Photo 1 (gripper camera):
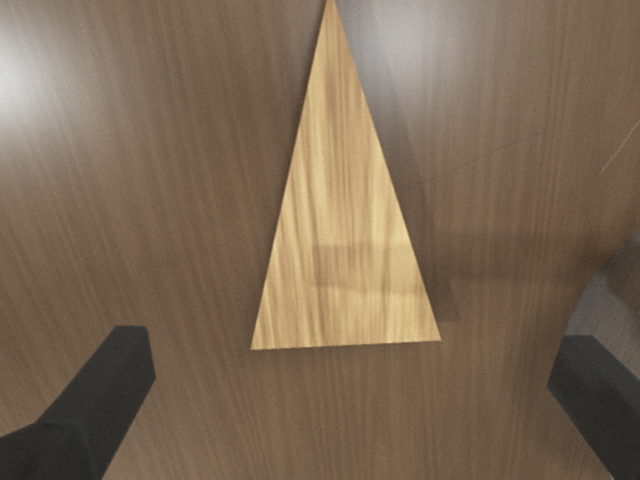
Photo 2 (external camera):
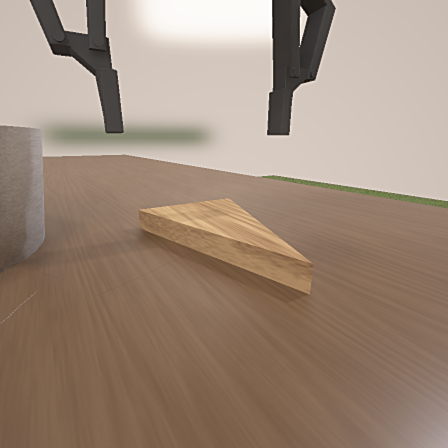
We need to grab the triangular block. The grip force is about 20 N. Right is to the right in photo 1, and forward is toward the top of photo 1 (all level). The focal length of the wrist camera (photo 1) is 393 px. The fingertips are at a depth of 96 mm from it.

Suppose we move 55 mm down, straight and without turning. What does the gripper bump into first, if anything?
Nothing
